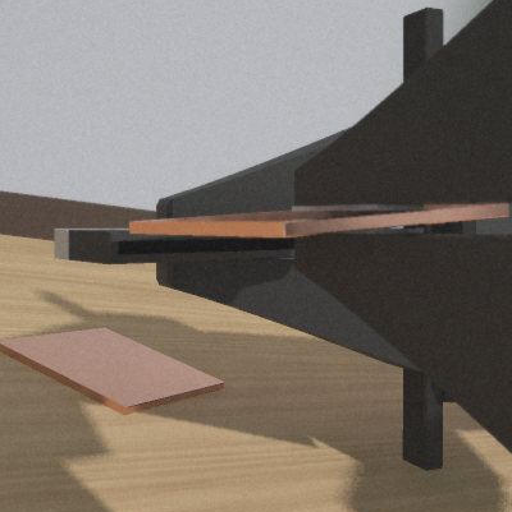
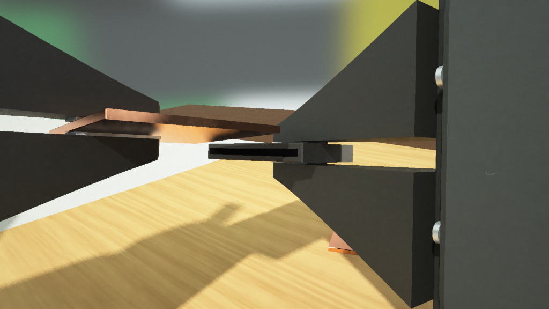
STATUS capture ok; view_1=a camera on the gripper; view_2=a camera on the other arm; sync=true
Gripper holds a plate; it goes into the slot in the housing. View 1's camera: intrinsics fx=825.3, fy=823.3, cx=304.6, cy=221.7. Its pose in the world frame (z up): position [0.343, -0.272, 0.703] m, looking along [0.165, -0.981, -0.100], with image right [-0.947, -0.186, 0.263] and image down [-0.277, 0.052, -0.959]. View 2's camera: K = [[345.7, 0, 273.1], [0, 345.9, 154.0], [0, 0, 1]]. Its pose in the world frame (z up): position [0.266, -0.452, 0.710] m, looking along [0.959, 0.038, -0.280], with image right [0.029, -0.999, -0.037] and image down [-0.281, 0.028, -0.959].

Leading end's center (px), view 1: (236, 219)
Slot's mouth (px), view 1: (223, 245)
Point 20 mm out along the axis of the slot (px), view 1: (278, 248)
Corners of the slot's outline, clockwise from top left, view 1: (118, 241), (313, 237), (313, 248), (118, 254)
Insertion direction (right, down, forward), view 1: [-0.60, -0.01, 0.80]
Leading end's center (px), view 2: (232, 136)
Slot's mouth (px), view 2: (248, 151)
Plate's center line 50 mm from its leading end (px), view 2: (72, 125)
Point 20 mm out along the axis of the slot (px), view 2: (201, 151)
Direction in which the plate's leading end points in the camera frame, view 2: [0.71, 0.01, 0.70]
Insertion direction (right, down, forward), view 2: [0.70, 0.01, 0.71]
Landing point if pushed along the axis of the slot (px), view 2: (246, 136)
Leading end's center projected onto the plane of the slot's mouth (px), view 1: (219, 219)
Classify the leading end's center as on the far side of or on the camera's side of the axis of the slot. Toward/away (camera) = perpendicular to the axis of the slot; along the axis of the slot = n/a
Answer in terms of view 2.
Far side
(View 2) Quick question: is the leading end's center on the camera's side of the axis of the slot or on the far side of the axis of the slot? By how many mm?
Far side, 1.1 mm
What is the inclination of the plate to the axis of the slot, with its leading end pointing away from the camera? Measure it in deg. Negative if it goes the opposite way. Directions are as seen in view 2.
-1
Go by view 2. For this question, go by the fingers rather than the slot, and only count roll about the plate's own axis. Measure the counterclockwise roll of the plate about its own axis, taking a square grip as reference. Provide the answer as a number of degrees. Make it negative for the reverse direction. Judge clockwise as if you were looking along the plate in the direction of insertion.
4
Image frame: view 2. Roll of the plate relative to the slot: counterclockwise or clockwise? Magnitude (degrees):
Counterclockwise, 4 degrees
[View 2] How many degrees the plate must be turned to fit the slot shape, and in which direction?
4° clockwise
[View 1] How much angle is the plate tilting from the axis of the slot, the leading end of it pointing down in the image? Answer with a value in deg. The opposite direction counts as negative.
0
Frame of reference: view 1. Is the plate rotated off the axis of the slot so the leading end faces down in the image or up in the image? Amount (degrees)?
0 degrees
